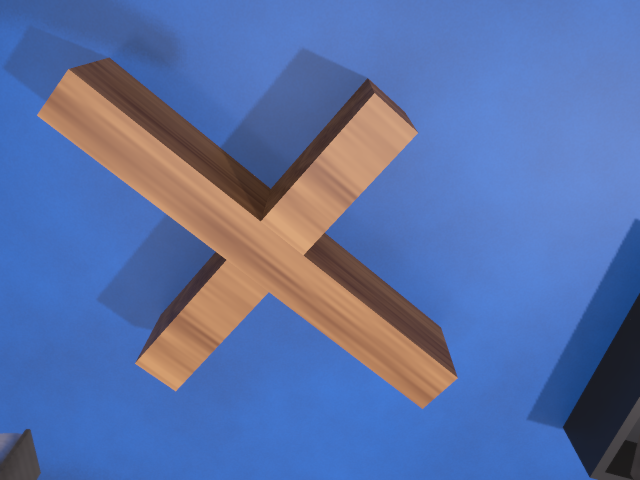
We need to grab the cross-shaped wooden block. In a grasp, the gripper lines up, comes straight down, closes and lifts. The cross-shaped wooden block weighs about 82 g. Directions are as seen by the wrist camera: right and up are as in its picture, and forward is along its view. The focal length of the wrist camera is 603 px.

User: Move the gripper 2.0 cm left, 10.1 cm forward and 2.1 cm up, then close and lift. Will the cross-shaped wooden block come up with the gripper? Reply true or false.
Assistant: false

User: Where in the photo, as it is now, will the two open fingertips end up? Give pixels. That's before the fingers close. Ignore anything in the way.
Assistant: (128, 263) and (392, 262)

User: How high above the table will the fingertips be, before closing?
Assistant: 3.5 cm

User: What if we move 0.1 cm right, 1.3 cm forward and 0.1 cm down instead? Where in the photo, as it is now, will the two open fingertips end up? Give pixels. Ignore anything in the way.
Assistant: (82, 431) and (598, 431)
